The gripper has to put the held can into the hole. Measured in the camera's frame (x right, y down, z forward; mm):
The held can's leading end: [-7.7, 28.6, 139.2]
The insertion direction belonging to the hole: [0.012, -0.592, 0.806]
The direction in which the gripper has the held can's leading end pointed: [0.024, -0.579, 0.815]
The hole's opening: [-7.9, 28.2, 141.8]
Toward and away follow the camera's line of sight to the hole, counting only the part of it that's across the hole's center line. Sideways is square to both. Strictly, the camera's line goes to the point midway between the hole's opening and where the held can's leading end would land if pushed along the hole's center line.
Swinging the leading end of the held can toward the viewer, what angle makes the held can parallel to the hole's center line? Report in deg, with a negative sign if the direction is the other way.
1

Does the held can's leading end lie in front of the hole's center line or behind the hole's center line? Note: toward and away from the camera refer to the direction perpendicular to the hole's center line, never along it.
In front

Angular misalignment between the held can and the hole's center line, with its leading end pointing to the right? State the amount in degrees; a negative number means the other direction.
1
